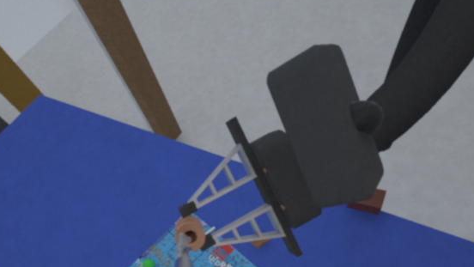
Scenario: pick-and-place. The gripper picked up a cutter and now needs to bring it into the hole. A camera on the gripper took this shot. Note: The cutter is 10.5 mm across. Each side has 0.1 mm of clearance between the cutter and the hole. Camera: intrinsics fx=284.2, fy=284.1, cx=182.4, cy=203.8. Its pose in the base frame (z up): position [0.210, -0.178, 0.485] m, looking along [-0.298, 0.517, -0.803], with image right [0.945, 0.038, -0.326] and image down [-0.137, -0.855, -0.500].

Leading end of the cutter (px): (184, 237)
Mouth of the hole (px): (190, 237)
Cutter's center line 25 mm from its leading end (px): (184, 246)
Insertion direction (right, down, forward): [-0.02, -0.16, 0.99]
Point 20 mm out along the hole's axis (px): (191, 244)
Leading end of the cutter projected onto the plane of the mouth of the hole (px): (184, 235)

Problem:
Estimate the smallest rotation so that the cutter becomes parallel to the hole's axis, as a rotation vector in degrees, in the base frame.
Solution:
[2, 2, 0]

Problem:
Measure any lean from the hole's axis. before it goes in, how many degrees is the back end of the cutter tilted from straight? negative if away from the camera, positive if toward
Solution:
+2°

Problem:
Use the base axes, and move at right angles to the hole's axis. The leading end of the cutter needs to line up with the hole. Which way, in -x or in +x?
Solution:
+x

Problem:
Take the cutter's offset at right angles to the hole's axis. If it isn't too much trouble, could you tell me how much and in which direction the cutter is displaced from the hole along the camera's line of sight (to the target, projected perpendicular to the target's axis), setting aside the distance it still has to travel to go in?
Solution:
2.5 mm toward the camera

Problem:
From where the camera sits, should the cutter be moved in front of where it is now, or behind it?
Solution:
behind

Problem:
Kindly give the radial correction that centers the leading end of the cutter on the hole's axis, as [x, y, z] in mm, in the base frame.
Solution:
[4.0, -1.2, -2.7]

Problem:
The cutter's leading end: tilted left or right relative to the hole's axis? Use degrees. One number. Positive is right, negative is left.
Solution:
+2

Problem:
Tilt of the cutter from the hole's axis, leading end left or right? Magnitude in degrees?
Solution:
Right, 2°
